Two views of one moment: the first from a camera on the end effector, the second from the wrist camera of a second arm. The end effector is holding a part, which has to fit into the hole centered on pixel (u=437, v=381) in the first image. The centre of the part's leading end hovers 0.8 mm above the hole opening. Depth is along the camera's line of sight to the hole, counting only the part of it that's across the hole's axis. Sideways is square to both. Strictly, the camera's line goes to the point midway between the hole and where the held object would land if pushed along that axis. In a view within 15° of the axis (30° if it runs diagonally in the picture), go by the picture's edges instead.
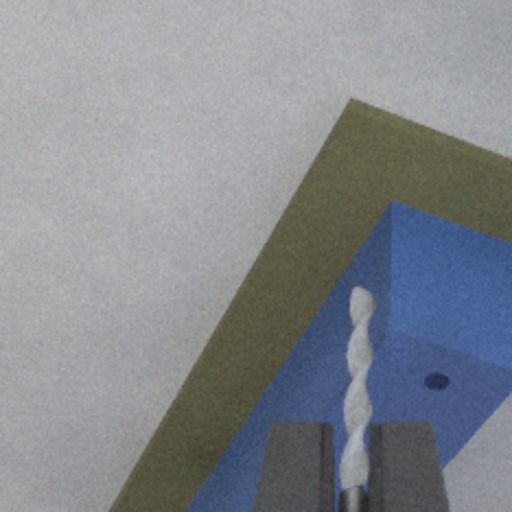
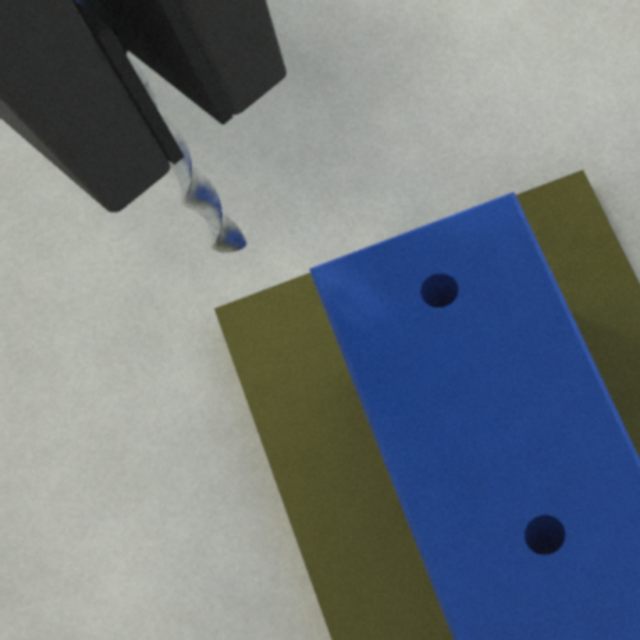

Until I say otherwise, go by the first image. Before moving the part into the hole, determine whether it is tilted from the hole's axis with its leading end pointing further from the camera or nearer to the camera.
Further

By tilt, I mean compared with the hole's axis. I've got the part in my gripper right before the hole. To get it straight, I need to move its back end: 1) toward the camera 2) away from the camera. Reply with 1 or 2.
2

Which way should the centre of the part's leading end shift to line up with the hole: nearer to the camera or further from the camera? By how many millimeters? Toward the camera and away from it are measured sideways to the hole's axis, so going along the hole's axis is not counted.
Further, 19.7 mm

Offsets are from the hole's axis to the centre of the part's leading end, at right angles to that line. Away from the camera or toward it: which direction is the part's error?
Toward the camera.

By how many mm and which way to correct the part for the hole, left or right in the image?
10.4 mm right
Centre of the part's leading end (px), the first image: x=363, y=294
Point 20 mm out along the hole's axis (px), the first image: x=440, y=501
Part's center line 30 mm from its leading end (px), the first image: x=355, y=478
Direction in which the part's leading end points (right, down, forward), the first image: [0.04, -0.59, 0.81]
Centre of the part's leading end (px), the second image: x=230, y=245
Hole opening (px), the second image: x=439, y=290
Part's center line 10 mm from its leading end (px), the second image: x=198, y=196
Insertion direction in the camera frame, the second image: [-0.01, 0.38, 0.92]
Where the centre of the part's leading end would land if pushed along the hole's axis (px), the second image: x=232, y=249
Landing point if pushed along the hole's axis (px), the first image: x=363, y=289

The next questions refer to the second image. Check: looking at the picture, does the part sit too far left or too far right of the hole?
Too far left

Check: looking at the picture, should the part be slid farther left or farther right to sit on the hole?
Farther right
